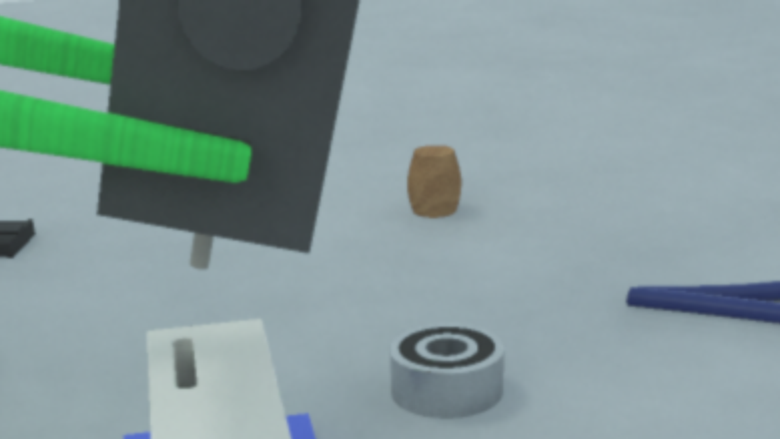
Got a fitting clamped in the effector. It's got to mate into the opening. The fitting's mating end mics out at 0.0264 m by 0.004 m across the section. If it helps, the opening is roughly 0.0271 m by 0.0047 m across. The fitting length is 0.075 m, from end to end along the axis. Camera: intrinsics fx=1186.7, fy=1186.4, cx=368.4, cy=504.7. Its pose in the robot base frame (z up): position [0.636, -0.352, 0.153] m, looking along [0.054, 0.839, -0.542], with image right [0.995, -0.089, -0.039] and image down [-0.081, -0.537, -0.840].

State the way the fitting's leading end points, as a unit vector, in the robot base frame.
[-0.25, -0.03, -0.97]

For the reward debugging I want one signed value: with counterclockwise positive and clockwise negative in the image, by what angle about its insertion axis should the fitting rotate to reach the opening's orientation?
5°

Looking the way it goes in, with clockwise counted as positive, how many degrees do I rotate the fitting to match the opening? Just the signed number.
-5

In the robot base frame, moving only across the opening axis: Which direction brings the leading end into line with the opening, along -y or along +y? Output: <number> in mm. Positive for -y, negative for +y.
-2.6

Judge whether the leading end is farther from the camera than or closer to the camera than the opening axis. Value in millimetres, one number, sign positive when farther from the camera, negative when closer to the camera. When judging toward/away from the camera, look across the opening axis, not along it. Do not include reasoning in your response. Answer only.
-3.2

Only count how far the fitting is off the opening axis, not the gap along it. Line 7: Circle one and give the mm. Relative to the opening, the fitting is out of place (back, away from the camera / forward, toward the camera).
Forward, toward the camera, 3.2 mm

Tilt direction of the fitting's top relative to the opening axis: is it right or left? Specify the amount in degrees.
Right, 15°

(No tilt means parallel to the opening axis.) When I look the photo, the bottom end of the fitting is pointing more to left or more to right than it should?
left

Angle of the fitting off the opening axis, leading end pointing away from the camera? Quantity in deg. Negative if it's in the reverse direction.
0
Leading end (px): (201, 248)
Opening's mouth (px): (184, 361)
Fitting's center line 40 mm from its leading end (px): (230, 52)
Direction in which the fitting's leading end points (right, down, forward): [-0.21, 0.85, 0.49]
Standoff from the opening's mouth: 26.8 mm
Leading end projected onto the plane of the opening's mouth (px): (214, 364)
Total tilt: 15°
